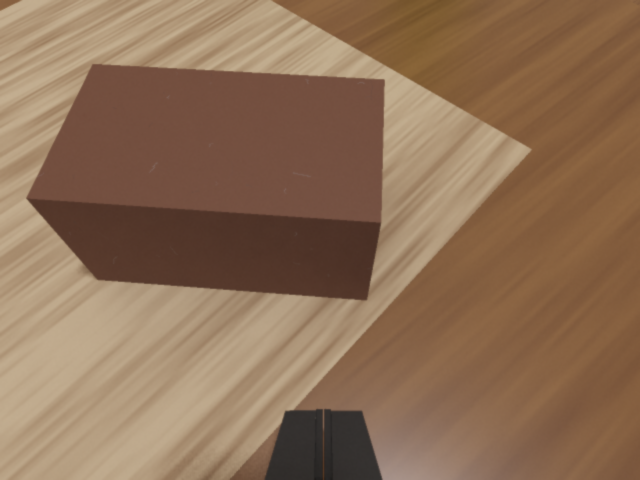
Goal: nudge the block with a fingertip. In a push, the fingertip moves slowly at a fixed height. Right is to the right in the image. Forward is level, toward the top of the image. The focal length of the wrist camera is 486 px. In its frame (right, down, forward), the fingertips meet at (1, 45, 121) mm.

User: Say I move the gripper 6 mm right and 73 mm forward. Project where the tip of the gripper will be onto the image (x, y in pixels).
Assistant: (339, 185)

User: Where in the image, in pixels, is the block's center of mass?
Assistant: (233, 185)

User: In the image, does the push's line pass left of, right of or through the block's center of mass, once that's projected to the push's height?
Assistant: Right of it

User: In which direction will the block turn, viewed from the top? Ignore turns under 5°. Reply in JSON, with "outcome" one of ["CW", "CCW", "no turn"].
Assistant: {"outcome": "CCW"}
